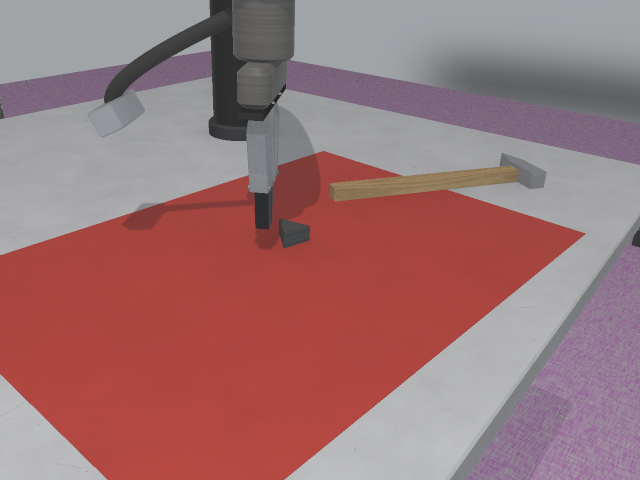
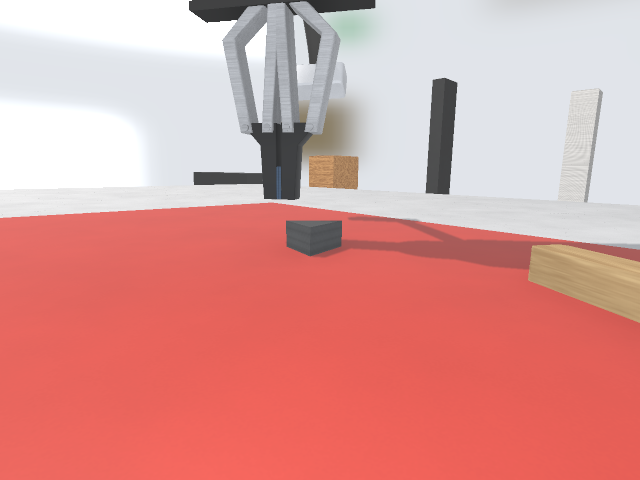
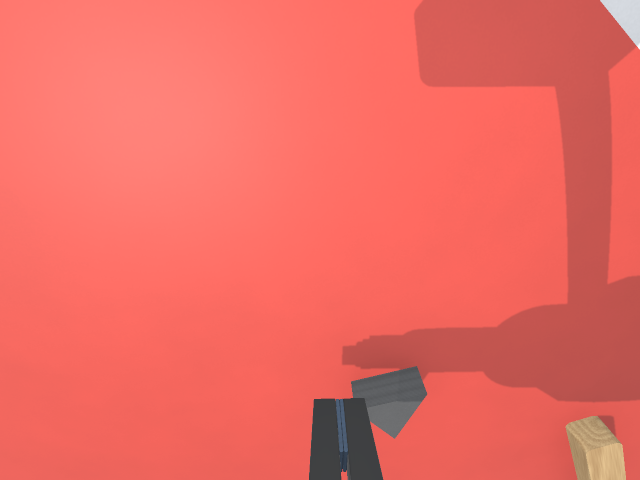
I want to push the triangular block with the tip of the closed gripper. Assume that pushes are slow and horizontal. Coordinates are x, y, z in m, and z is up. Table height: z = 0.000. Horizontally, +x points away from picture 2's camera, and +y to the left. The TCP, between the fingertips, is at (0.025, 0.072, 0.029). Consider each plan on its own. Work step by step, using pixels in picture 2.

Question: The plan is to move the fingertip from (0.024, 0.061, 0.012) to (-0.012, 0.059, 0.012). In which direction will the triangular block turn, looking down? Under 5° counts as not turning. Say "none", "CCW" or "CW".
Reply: Center of mass: (312, 236)
Path: (298, 224) to (298, 233)
Looking along the push, its line passes 0.009 m right of the center of mass.
Pushing on the right turns it counterclockwise.
Answer: CCW

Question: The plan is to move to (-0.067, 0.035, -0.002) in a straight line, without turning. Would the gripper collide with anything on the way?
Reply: Path of the gripper's tip: (282, 198) to (345, 283)
Height above the table: 0.029 m to -0.002 m
After 0.042 m, a finger hits the triangular block at (300, 224).
Answer: Yes.

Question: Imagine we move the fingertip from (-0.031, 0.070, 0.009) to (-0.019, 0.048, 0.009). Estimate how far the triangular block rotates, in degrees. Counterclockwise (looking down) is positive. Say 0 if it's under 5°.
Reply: Center of mass: (312, 236)
Path: (275, 244) to (316, 240)
Looking along the push, its line passes 0.015 m right of the center of mass.
Pushing on the right turns it counterclockwise.
Answer: 33

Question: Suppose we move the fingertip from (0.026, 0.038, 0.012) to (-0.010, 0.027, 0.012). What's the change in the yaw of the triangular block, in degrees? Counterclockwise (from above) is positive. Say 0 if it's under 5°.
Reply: Center of mass: (312, 236)
Path: (331, 223) to (352, 232)
Looking along the push, its line passes 0.021 m left of the center of mass.
Pushing on the left turns it clockwise.
Answer: -58

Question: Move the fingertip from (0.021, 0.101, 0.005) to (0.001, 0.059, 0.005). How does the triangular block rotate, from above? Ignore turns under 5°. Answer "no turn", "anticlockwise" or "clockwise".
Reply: Center of mass: (312, 236)
Path: (239, 233) to (299, 239)
The line of the push goes through the center of mass.
That leaves almost no lever to turn it.
Answer: no turn

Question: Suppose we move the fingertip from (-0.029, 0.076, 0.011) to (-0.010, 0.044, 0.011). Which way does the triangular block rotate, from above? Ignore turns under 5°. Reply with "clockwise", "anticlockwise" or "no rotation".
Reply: Center of mass: (312, 236)
Path: (265, 239) to (324, 233)
Looking along the push, its line passes 0.010 m right of the center of mass.
Pushing on the right turns it counterclockwise.
Answer: anticlockwise

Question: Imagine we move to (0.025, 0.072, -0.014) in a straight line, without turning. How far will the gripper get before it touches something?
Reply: Path of the gripper's tip: (282, 198) to (282, 260)
Height above the table: 0.029 m to -0.014 m
After 0.029 m, a finger hits the table at (286, 239).
Answer: About 0.029 m

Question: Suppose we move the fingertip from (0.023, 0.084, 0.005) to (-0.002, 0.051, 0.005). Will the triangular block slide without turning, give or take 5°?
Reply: Center of mass: (312, 236)
Path: (264, 234) to (312, 242)
The line of the push goes through the center of mass.
The fingertip meets that side 49° from head-on, so it slides along it, and the force ends up right of the center of mass.
That turns it counterclockwise.
Answer: No
